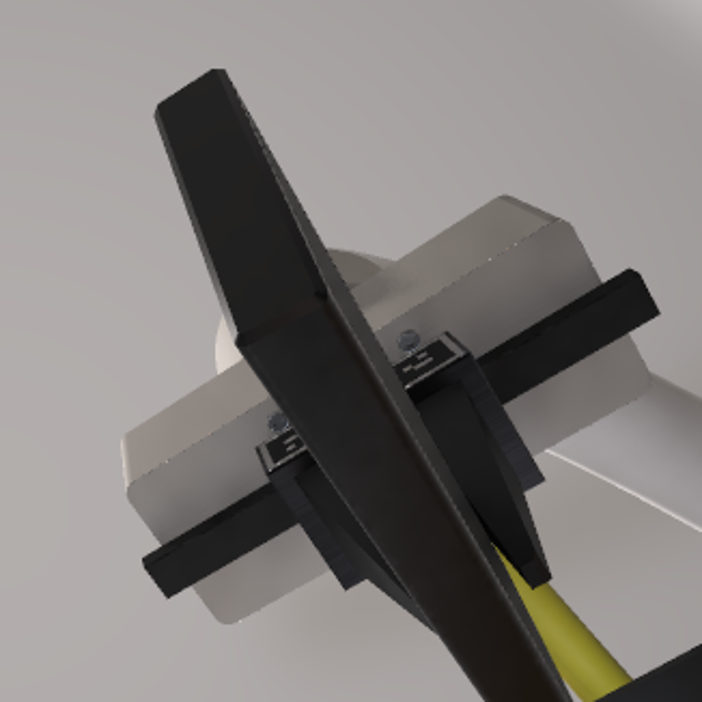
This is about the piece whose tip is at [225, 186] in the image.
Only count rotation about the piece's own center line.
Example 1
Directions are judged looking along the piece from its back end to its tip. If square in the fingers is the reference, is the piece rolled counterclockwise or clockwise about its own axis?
counterclockwise
